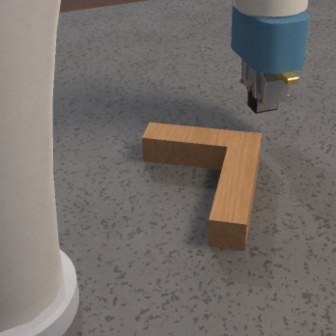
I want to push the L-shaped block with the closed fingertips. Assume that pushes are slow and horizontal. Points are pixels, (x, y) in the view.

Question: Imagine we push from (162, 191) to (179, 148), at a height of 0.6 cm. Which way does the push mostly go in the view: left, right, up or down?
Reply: up

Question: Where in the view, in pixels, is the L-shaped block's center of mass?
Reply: (217, 168)

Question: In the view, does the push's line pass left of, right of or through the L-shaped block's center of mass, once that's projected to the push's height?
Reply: Left of it

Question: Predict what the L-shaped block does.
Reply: It slides, and turns clockwise by about 30° (seen from above).
